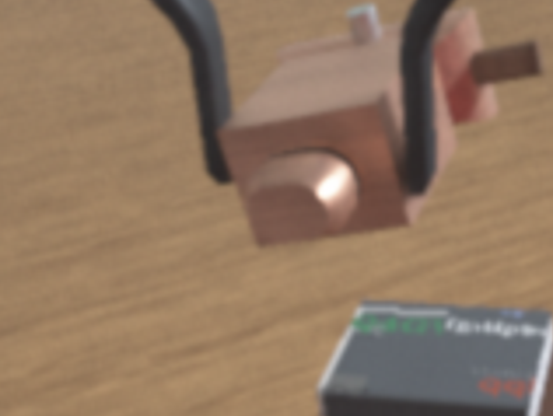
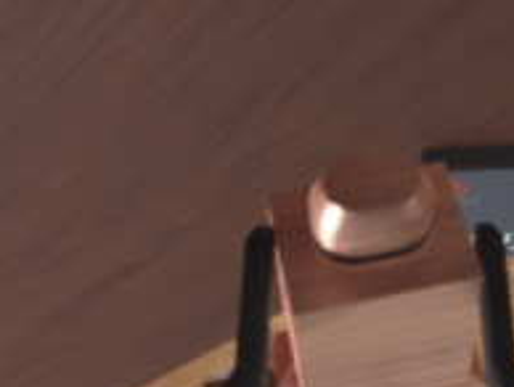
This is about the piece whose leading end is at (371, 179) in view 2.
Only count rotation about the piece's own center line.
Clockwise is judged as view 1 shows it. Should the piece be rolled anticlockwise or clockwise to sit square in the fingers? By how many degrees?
13° clockwise
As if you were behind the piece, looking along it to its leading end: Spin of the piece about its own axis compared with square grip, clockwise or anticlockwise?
clockwise
